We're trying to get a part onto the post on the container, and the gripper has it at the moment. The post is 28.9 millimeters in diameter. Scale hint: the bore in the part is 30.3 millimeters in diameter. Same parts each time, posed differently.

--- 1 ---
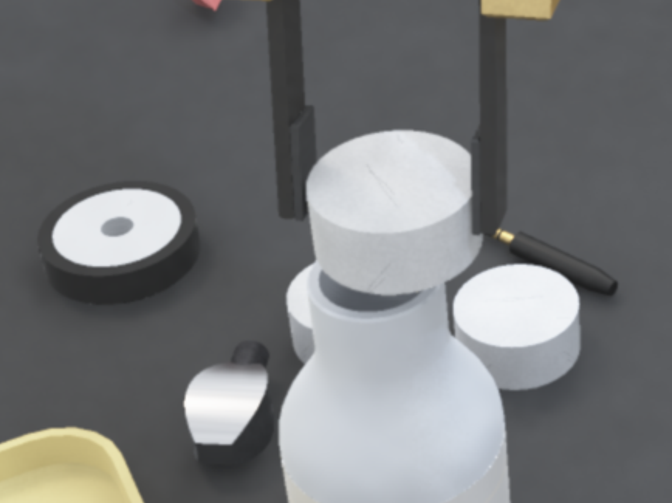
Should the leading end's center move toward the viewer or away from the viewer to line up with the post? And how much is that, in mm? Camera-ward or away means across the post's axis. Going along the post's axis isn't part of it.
3 mm away

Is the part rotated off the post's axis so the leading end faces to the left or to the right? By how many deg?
0.0°

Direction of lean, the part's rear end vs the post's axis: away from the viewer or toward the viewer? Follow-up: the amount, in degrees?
0.0°
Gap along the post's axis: 10 mm

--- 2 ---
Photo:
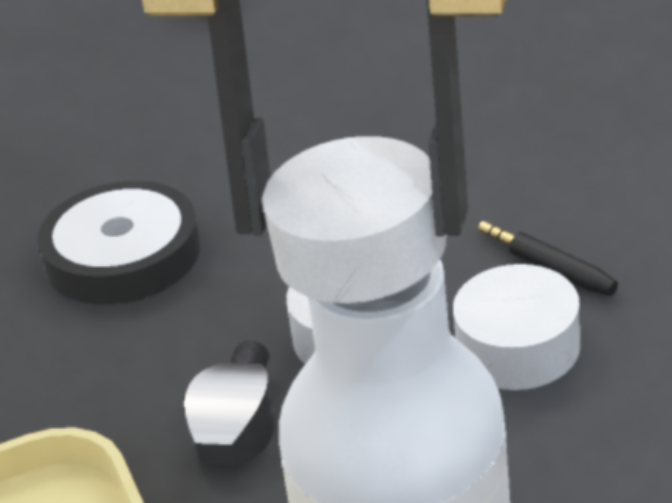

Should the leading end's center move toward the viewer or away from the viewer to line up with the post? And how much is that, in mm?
7 mm away

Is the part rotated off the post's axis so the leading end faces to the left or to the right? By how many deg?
3.4° right

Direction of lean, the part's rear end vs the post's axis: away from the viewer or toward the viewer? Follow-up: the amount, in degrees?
1.1° away
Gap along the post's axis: 13 mm

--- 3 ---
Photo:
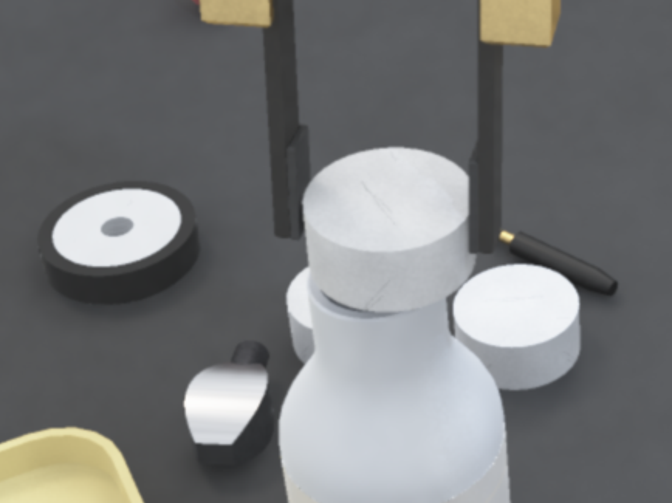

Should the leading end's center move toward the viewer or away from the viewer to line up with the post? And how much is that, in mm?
3 mm away

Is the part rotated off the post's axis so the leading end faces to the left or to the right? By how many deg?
1.9° left

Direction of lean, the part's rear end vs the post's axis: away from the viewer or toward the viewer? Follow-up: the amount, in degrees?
0.6° toward
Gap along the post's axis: 6 mm

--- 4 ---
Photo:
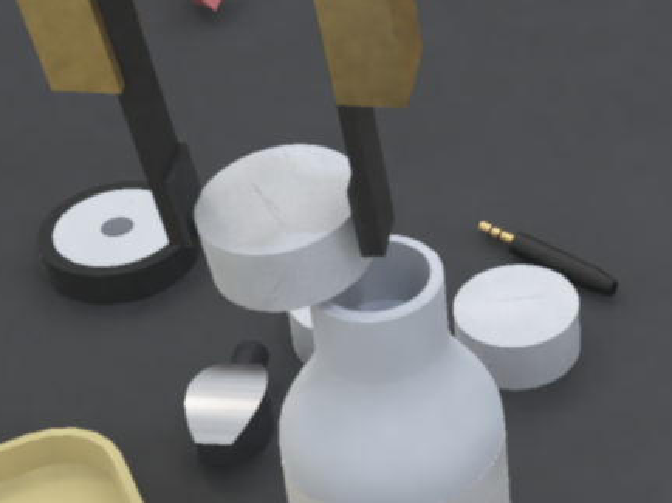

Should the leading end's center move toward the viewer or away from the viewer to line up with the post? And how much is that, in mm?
6 mm toward

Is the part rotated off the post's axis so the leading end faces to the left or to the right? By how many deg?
5.5° right

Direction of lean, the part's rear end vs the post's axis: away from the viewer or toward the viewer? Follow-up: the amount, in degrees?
2.2° toward
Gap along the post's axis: 4 mm

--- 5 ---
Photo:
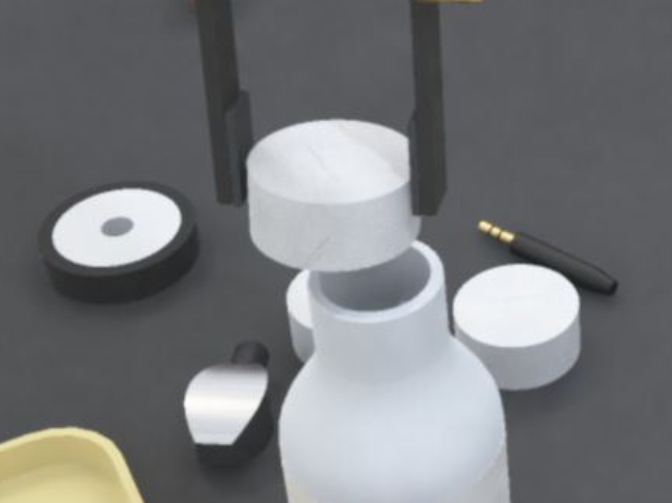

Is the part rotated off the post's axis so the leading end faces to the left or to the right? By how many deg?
4.9° left

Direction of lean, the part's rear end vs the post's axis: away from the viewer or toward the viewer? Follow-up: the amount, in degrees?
6.0° away
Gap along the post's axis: 13 mm

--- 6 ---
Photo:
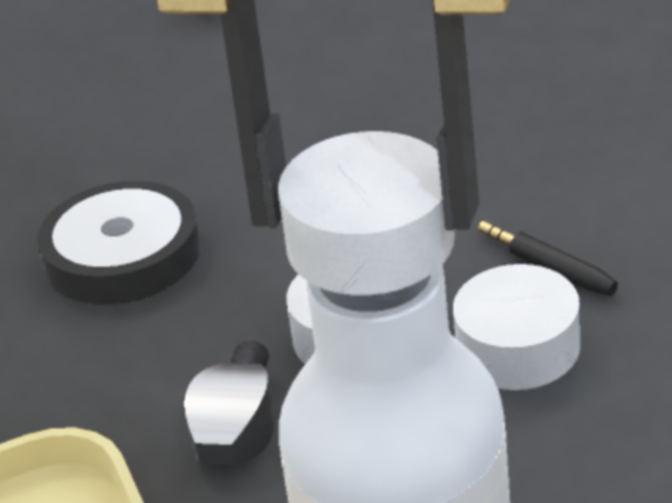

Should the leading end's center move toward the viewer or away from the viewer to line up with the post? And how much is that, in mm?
0 mm

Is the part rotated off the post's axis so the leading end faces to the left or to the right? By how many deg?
0.6° left

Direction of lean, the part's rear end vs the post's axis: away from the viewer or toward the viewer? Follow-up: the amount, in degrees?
0.2° toward
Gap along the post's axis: 9 mm

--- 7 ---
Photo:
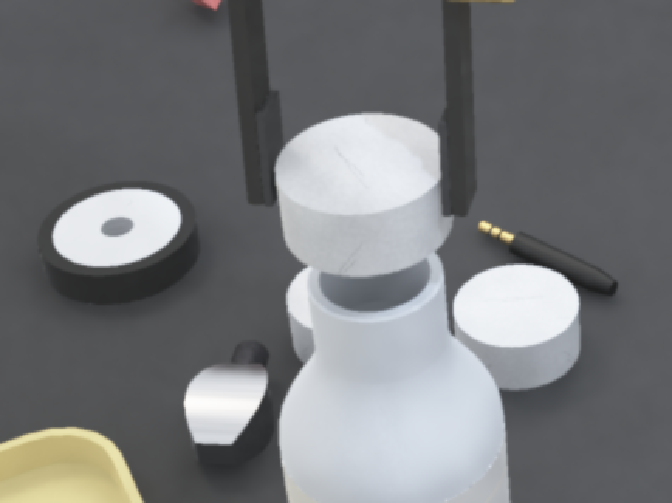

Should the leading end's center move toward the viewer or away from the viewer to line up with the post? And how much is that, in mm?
0 mm

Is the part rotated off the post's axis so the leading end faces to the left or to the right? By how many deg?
0.0°

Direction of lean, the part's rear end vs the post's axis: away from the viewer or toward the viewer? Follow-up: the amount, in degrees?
0.0°
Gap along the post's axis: 14 mm

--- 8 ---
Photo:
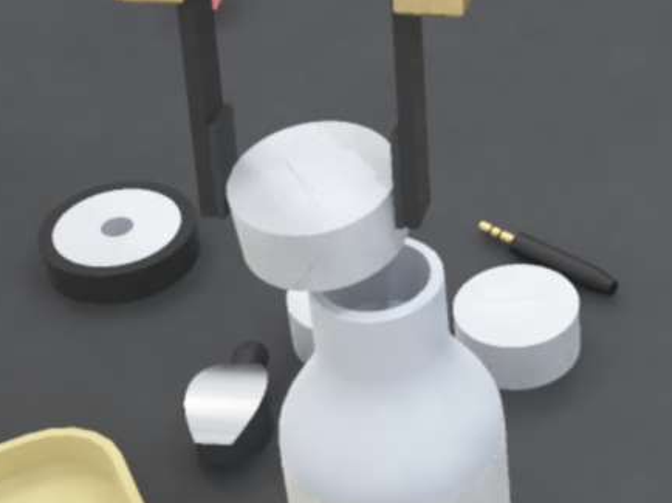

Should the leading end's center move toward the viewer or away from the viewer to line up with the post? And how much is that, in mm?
2 mm toward

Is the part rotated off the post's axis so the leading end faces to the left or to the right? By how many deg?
4.2° right

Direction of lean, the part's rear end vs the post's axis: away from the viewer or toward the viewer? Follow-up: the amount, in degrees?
4.4° toward
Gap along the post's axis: 11 mm
